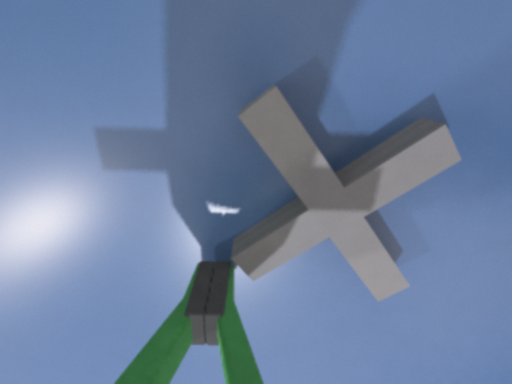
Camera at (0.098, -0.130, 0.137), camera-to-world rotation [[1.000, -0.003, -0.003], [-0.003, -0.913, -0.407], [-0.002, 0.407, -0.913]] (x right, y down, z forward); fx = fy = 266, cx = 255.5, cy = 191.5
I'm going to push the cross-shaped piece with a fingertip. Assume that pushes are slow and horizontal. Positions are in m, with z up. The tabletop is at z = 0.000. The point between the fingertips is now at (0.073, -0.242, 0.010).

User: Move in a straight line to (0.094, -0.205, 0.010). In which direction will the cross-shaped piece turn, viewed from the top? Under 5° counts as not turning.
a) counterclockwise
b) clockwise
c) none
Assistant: b
